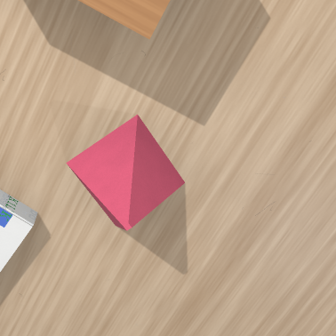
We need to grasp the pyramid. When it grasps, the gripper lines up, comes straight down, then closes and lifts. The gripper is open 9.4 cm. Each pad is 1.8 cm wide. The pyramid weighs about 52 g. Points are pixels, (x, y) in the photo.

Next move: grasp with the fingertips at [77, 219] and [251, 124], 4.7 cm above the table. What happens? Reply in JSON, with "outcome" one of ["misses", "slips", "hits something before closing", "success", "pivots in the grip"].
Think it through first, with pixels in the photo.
Way in: clear.
The fingers overlap it by 2.0 cm from their tips.
Width at the pads: 1.5 cm
Once gripped, the pads press on it about 20° from head-on.
Weight: about 52 g
Center of mass: [126, 184], 0.3 cm horizontally from the middle of where it's gripped
The pads can hold that.
Answer: {"outcome": "success"}
